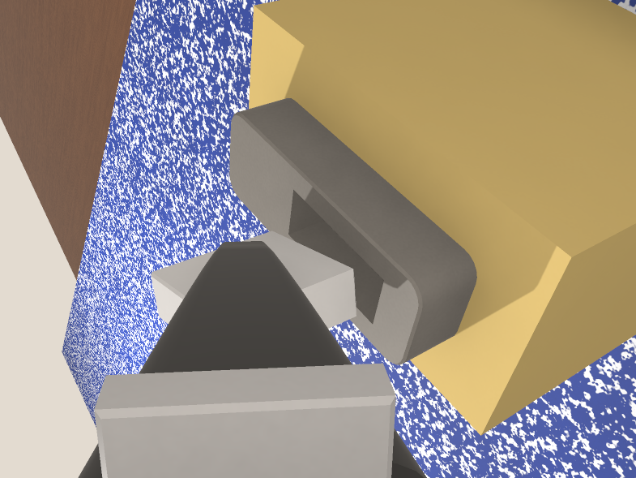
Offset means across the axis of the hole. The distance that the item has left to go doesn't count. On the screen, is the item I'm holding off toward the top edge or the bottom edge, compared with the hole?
bottom
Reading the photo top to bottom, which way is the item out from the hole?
Toward the bottom
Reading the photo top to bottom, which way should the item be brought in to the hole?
Toward the top
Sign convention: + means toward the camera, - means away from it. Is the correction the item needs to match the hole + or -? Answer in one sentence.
The correction is +.
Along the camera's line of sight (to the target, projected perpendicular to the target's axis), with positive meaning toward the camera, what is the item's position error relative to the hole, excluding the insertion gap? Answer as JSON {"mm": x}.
{"mm": -2.0}
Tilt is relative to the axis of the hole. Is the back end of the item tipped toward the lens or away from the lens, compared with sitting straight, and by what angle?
Toward the lens, 2°
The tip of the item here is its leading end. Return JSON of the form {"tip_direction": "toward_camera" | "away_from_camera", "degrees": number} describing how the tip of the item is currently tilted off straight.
{"tip_direction": "away_from_camera", "degrees": 2}
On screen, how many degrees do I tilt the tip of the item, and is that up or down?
2°, up
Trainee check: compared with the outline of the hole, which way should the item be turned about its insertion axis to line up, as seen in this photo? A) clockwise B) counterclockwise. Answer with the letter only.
A
